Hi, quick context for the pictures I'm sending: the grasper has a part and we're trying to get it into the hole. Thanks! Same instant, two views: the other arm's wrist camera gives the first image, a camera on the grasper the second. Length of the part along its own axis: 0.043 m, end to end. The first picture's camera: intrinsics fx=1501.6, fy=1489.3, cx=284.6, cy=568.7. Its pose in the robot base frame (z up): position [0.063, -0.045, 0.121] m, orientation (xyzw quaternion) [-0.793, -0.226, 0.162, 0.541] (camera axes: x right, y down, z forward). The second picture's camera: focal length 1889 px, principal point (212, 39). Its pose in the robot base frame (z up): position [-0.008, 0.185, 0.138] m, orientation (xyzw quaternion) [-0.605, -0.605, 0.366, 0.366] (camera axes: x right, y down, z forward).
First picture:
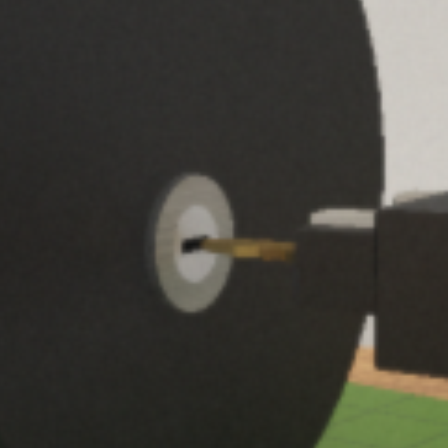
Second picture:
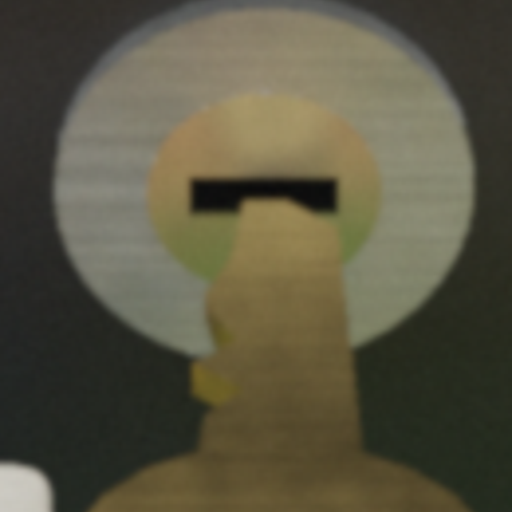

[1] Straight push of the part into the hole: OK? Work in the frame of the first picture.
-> Yes. It's lined up and straight, so guide it straight in.

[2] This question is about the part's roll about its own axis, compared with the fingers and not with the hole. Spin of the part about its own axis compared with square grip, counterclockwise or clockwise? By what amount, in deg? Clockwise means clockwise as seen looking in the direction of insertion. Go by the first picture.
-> 0 deg
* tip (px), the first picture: (205, 245)
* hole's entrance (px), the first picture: (195, 244)
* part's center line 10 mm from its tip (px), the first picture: (249, 249)
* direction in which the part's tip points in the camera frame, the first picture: [-0.85, -0.18, 0.50]
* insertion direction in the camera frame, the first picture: [-0.85, -0.18, 0.50]
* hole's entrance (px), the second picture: (264, 195)
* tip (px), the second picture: (265, 215)
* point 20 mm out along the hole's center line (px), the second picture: (273, 404)
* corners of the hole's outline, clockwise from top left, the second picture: (189, 176), (339, 176), (337, 214), (190, 214)
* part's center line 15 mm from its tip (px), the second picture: (272, 370)
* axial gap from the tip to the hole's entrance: 2 mm
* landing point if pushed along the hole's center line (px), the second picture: (264, 195)
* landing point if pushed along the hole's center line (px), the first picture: (195, 244)
